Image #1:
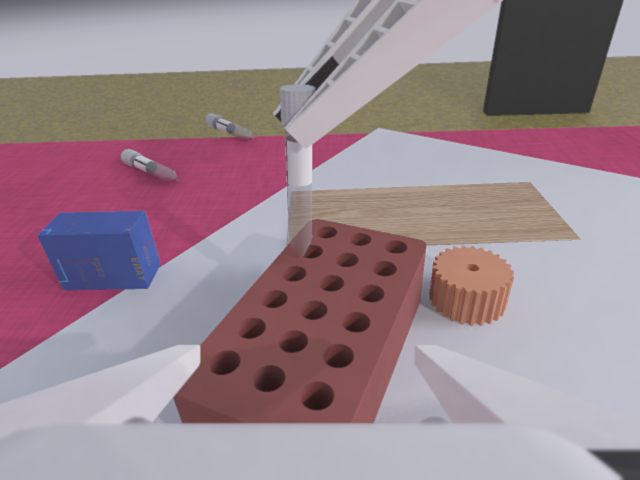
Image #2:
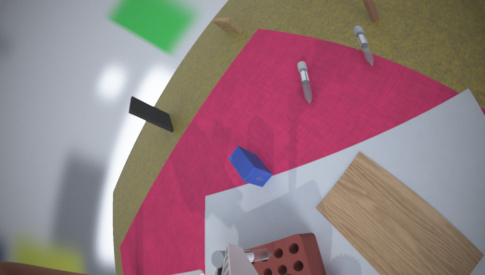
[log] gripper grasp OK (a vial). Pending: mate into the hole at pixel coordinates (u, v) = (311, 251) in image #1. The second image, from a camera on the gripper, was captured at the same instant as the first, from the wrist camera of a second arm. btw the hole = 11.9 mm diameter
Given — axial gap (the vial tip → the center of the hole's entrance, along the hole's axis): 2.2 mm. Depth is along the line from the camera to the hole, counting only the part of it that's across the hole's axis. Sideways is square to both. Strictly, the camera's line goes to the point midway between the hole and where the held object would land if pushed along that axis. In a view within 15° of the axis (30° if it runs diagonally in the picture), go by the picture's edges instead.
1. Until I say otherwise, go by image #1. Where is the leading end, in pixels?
(300, 255)
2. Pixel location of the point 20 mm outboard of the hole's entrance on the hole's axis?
(309, 217)
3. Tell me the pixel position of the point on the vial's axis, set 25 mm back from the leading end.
(299, 209)
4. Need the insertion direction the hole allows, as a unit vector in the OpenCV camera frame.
[0.04, 0.83, 0.56]
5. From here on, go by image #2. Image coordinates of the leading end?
(271, 253)
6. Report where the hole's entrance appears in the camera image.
(278, 253)
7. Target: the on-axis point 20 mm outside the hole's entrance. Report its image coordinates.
(267, 255)
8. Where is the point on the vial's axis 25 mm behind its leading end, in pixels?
(257, 255)
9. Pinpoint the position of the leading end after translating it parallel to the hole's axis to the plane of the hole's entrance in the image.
(272, 252)
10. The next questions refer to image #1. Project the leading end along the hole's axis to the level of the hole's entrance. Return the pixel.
(301, 259)
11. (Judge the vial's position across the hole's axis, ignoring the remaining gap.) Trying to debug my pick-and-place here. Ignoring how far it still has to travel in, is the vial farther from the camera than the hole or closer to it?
Closer
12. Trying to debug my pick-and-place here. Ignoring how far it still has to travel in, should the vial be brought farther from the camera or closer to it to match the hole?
Farther
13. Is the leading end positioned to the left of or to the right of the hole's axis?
Left
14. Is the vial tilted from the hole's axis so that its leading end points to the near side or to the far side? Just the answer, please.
Near side
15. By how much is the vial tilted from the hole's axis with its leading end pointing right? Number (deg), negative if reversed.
-3
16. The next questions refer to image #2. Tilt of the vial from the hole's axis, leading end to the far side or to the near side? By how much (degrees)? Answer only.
5° to the far side
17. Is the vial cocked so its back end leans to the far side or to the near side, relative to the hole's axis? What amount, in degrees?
5° to the near side
